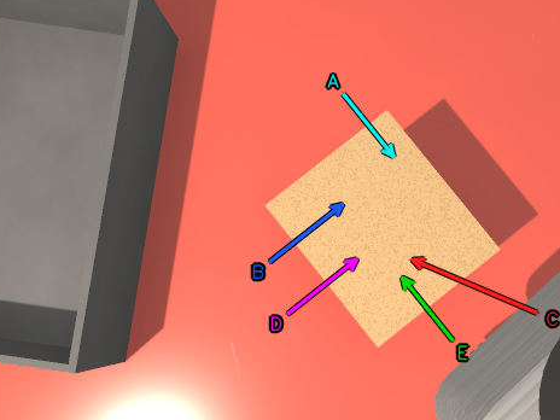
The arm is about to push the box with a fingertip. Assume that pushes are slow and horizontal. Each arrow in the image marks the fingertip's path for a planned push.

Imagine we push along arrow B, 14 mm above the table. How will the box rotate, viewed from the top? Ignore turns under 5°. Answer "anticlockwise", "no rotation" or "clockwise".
clockwise
